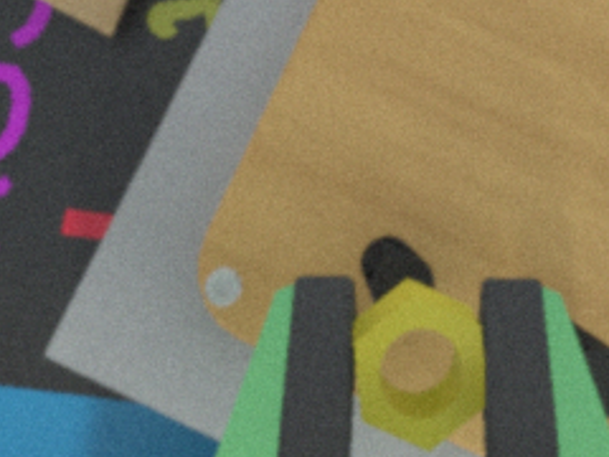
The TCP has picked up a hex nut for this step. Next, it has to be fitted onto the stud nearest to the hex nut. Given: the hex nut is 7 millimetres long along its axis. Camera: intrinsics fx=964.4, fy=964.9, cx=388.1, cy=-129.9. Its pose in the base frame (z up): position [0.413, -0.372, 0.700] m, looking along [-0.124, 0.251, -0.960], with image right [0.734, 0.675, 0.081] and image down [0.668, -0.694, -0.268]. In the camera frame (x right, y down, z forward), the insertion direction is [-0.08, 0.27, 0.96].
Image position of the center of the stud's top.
(403, 288)

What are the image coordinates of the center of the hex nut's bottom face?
(414, 350)

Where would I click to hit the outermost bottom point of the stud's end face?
(403, 323)

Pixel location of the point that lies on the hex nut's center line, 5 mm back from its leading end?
(419, 366)

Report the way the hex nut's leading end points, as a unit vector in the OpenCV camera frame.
[-0.07, 0.15, 0.99]

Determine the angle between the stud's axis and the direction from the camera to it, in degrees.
10 deg

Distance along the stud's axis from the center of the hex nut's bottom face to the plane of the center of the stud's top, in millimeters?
Can't tell exactly from nearly end-on: probably 3 to 16 mm. A side view would help.

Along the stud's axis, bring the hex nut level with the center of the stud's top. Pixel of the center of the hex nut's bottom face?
(404, 330)

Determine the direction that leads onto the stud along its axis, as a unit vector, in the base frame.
[0.00, 0.00, -1.00]

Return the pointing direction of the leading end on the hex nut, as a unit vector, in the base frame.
[-0.08, 0.09, -0.99]

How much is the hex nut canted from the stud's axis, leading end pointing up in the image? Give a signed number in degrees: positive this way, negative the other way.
7

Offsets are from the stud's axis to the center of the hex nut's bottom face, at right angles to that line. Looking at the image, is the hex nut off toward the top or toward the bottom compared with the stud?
It's off toward the bottom of the image.

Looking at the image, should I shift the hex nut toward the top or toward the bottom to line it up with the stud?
Shift it toward the top of the image.
